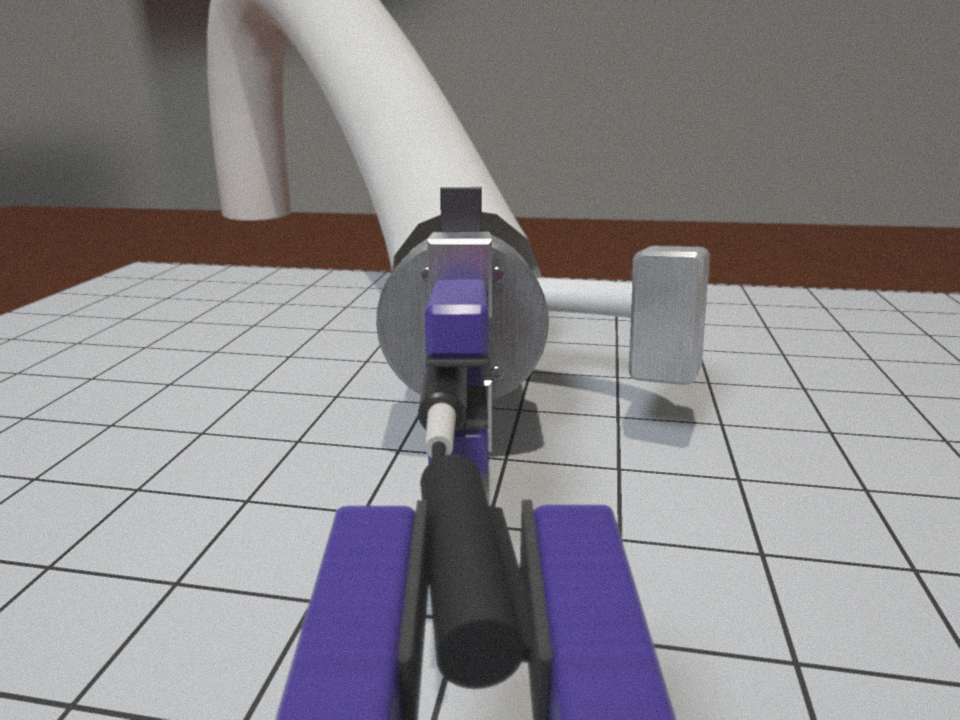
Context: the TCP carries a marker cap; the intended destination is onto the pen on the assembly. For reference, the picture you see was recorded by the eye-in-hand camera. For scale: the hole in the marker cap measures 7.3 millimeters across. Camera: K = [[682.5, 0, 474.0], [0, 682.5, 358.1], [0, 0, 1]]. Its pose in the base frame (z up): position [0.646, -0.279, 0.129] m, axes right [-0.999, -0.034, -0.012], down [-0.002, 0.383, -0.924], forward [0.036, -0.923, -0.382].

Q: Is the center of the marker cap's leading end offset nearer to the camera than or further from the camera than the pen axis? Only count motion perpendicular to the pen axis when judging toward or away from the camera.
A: nearer
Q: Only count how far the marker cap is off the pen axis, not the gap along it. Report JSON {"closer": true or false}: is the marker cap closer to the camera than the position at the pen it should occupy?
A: {"closer": true}
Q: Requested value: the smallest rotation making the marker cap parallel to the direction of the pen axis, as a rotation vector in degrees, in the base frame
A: [-1, 0, -7]
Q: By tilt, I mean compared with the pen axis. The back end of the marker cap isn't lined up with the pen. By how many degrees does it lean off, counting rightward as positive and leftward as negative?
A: +7°
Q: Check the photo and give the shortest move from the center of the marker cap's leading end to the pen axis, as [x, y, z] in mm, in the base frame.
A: [2.9, 0.1, -1.9]
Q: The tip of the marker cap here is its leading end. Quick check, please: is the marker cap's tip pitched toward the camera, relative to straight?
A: No
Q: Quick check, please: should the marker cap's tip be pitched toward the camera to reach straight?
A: Yes
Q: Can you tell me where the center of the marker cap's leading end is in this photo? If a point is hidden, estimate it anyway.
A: (450, 480)
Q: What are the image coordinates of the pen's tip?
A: (436, 472)
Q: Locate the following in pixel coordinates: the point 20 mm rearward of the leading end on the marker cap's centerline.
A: (462, 550)
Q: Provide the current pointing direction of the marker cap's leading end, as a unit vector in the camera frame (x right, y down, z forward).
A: [-0.12, -0.36, 0.93]
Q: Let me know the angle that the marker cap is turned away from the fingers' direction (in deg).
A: 8°
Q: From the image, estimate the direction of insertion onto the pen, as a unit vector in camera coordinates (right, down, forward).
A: [0.00, -0.38, 0.93]
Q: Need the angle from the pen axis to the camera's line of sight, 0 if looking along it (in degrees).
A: 32°
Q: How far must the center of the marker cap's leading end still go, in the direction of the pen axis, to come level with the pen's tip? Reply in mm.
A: 6 mm
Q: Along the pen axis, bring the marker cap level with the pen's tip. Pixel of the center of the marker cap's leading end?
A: (451, 463)
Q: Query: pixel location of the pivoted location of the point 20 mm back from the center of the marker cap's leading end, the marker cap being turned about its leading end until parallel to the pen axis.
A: (446, 552)
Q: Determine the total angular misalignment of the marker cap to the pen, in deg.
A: 7°
